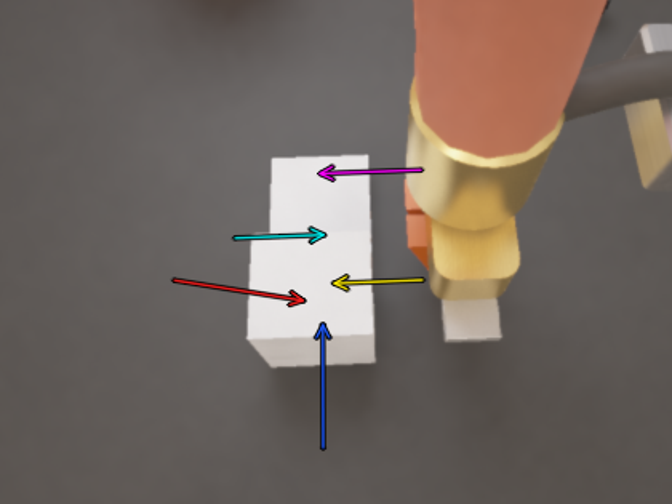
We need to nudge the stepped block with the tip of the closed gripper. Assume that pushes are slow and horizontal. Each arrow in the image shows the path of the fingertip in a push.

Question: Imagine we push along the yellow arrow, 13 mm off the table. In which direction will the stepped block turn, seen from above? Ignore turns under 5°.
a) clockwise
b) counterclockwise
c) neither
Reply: c
